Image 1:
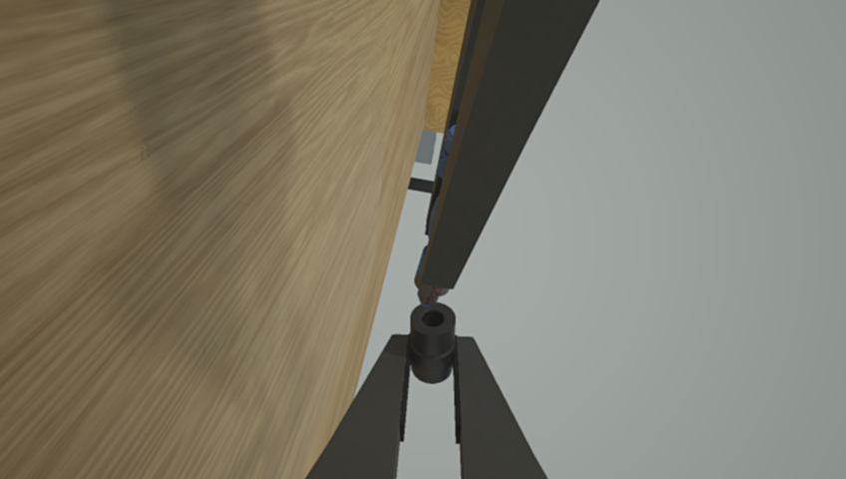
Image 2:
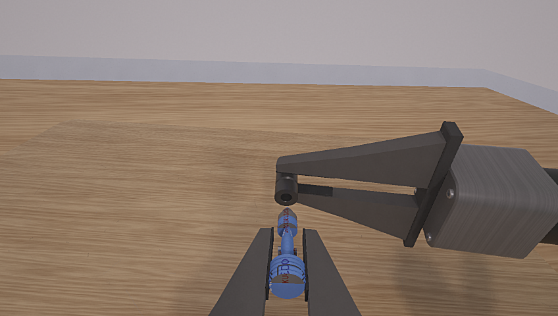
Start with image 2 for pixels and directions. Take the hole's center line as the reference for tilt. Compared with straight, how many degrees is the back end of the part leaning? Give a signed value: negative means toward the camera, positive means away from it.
-13.3°
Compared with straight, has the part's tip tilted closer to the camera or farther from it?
Farther from the camera.
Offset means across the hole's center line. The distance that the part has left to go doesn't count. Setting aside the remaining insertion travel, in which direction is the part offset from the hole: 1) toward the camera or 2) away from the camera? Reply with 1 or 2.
2
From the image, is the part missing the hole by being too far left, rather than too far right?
No
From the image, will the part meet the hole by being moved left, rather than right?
Yes
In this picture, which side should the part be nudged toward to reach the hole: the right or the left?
It should be nudged toward the left.
